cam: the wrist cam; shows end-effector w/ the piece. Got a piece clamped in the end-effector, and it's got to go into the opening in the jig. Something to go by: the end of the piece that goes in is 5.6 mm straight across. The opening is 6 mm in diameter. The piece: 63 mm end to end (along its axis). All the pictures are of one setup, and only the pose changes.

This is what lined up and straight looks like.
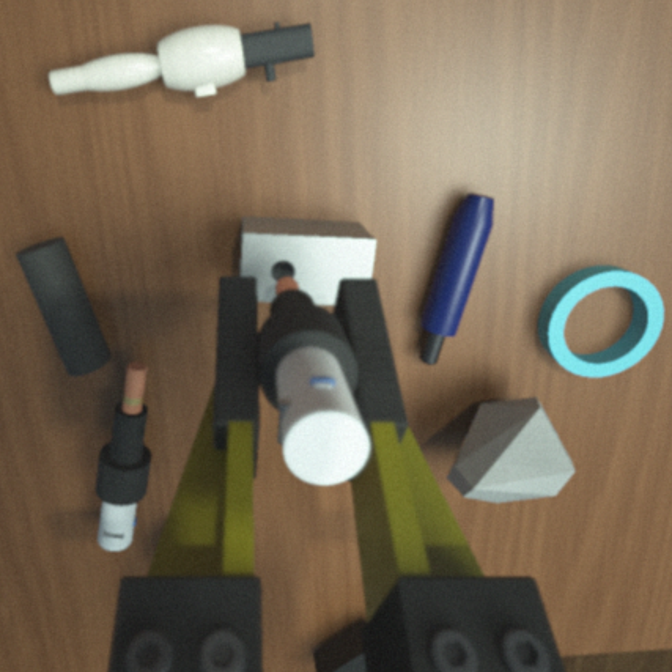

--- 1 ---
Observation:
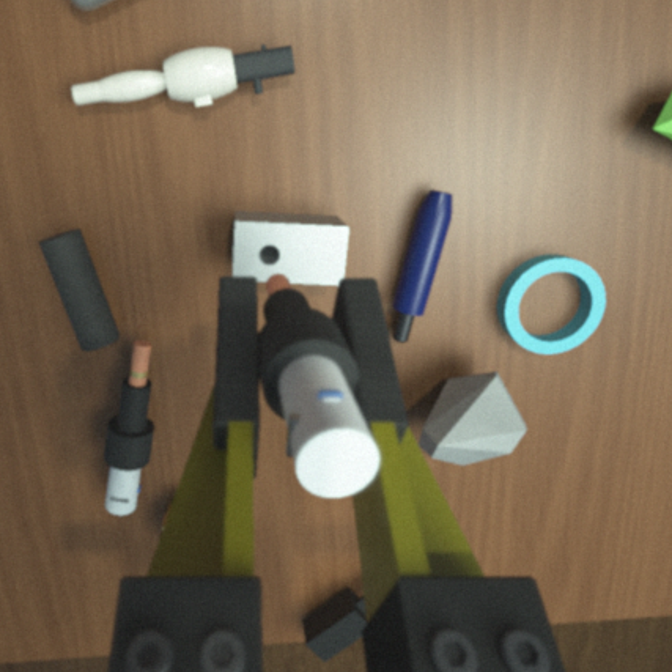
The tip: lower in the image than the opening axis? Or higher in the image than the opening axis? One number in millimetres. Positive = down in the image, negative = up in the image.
-1.5
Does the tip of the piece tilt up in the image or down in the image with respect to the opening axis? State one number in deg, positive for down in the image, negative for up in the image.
-6
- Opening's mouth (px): (269, 255)
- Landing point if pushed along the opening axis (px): (269, 250)
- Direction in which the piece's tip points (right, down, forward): [-0.08, -0.37, 0.93]
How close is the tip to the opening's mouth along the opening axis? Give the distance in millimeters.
Hard to tell from nearly end-on: roughly 21 to 39 mm. A side view would settle it.
